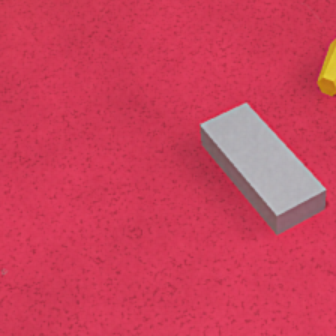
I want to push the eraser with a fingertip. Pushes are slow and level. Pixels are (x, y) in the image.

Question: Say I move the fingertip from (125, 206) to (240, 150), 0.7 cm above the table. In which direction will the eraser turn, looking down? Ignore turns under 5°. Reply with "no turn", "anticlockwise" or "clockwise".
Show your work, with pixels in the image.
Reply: In the image, it goes mostly right.
The center of mass is at (260, 166).
The push's line passes above the center of mass.
Pushing right, above the center of mass, turns it clockwise.
Answer: clockwise
